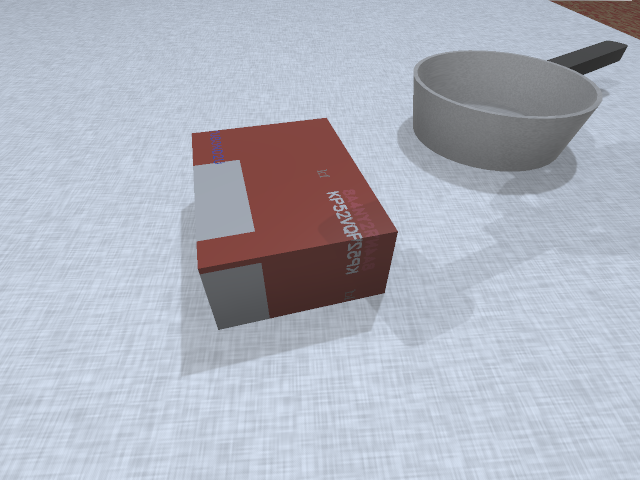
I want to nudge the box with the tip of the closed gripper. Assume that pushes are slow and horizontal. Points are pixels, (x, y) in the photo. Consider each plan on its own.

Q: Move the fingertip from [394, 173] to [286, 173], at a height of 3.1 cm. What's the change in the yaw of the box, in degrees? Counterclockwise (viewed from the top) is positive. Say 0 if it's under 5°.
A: 27

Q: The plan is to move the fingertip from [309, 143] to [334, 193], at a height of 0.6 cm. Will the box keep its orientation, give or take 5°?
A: No

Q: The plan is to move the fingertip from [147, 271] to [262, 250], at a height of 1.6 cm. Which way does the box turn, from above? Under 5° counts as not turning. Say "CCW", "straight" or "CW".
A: CCW

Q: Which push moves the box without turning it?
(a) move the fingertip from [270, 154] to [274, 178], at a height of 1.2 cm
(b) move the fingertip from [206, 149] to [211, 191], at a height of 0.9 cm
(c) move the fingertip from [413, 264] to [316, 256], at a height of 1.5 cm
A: (a)

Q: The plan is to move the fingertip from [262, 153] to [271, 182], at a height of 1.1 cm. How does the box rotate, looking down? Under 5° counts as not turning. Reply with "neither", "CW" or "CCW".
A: neither

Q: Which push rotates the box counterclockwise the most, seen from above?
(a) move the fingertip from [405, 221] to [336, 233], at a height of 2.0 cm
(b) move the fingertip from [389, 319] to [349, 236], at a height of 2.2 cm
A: (b)
